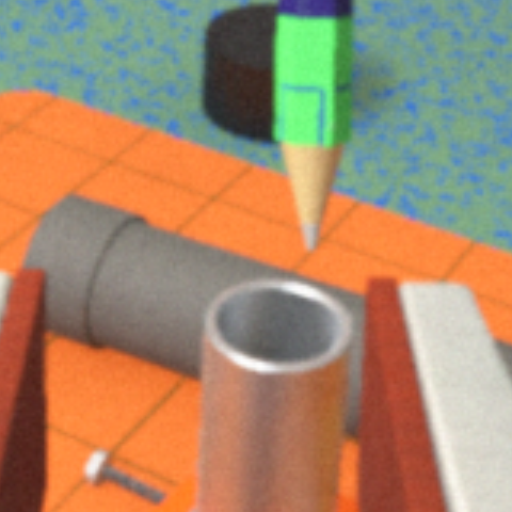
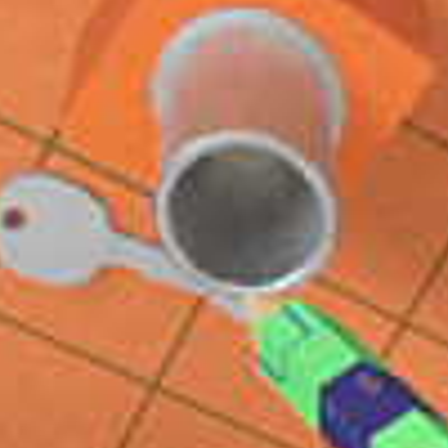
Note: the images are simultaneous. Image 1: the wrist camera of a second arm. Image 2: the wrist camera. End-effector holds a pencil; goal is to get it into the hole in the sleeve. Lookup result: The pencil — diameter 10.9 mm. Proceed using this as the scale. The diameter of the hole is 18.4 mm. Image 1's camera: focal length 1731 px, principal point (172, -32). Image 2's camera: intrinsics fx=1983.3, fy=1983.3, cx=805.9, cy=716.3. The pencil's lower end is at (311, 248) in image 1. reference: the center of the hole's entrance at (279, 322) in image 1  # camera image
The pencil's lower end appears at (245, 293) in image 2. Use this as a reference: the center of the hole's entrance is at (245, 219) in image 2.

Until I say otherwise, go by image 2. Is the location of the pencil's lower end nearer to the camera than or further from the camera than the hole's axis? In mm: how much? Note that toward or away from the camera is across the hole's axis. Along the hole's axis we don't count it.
3.8 mm further

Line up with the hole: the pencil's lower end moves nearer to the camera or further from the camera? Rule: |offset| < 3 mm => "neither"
Nearer

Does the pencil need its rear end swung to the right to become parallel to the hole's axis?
No

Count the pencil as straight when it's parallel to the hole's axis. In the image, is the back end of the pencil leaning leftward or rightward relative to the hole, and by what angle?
Rightward, 21°

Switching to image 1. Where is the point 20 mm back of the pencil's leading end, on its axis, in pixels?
(313, 111)

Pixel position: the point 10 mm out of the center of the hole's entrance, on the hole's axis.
(283, 265)

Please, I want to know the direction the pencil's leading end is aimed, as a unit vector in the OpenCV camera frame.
[-0.01, 1.00, 0.06]

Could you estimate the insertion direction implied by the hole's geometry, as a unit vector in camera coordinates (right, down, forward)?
[-0.03, 0.91, 0.42]

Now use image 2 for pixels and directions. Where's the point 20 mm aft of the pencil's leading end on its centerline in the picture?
(309, 356)

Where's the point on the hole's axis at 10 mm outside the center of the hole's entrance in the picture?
(244, 251)

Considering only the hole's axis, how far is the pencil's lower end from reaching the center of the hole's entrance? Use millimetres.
13.4 mm

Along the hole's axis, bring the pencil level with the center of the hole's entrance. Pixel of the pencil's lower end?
(246, 248)

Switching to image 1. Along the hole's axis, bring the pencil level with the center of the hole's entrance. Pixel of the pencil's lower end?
(305, 324)

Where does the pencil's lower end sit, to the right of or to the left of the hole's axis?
Right

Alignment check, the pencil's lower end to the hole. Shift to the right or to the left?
Left
